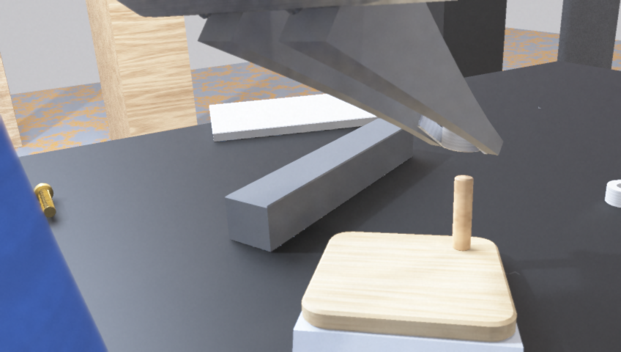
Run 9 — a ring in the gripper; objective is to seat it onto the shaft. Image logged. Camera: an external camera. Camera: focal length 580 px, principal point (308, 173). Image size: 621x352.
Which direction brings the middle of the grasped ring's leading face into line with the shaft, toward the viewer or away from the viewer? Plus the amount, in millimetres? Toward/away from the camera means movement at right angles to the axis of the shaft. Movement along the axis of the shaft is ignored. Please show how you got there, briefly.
Leading end at (462, 145), shaft at (464, 177)
Gap along the axis ≈ 12.2 mm
Pushed straight on, it lands at (461, 178)
Its miss has a component of 1.7 px toward the viewer
Scale that way ≈ 0.71 px/mm
Offset = 1.7 / 0.71 = 2.4 mm
Answer: 2.4 mm away
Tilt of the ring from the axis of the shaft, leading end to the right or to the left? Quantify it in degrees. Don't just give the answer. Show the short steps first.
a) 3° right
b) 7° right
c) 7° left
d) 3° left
Leading end at (462, 145)
10 mm back along its center line: (465, 118)
If it were straight, that would be at (463, 118)
The difference has a component of 1.7 px to the right
At about 2.93 px/mm, that's 1.7 / 2.93 = 0.6 mm
Its rear end leans asin(0.6 / 10) = 3° that way, so its leading end points to the left
Answer: d
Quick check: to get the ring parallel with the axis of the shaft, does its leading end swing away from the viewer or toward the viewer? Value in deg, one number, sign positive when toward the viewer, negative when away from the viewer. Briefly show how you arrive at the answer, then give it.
Leading end at (462, 145)
10 mm back along its center line: (465, 118)
If it were straight, that would be at (463, 118)
The difference has a component of 0.4 px toward the viewer
At about 0.46 px/mm, that's 0.4 / 0.46 = 0.9 mm
Its rear end leans asin(0.9 / 10) = 5° that way, so its leading end points away from the viewer
Answer: 5
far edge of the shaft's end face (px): (464, 175)
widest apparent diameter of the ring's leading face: 44 px
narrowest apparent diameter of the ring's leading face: 12 px
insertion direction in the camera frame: [0.03, 0.97, 0.25]
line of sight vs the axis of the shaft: 75°
